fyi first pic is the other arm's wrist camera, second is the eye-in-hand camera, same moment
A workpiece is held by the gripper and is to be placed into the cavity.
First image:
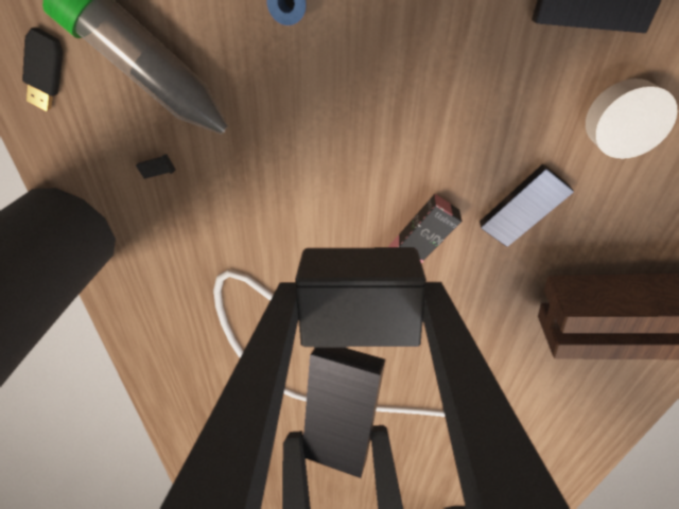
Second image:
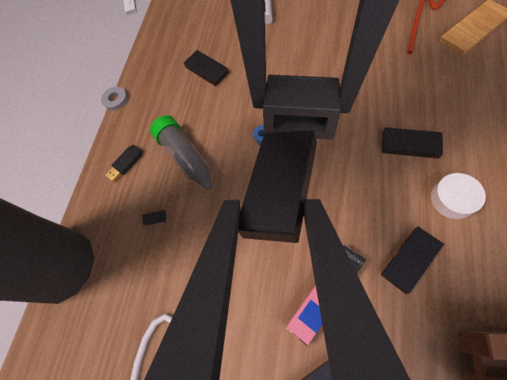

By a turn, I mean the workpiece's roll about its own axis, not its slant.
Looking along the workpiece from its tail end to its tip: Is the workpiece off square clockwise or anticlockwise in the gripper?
anticlockwise

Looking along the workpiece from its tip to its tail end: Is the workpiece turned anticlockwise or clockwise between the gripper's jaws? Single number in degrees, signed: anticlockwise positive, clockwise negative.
-16

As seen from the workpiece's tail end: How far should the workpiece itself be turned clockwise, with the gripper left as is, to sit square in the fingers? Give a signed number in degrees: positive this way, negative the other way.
+16

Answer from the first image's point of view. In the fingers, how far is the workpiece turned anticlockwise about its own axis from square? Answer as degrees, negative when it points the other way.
-16
